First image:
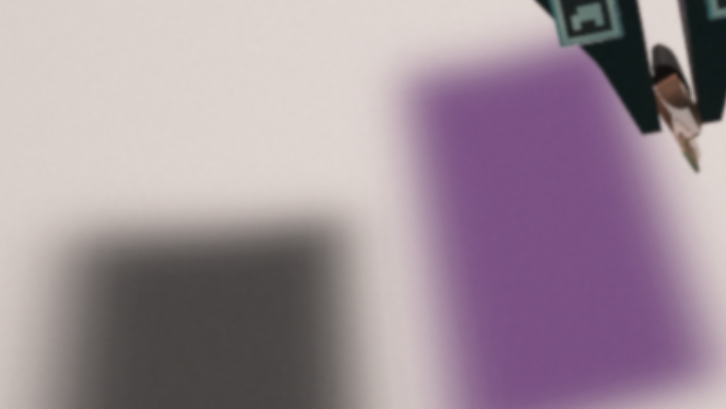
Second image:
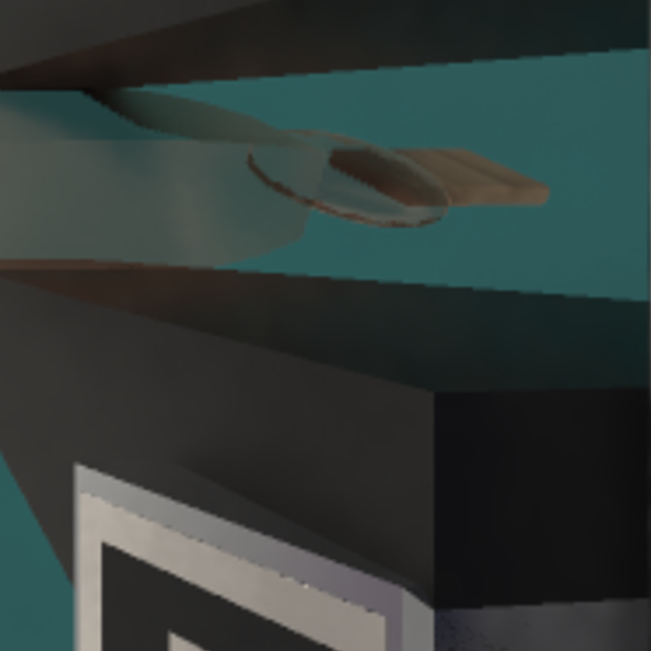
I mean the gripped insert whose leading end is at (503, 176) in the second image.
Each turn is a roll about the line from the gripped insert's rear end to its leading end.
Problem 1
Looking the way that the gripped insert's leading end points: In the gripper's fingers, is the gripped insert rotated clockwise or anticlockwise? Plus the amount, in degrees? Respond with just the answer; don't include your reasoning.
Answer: clockwise, 21°
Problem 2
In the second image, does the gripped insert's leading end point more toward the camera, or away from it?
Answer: away
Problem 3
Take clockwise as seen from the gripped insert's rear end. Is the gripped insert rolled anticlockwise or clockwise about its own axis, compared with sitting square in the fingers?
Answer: clockwise
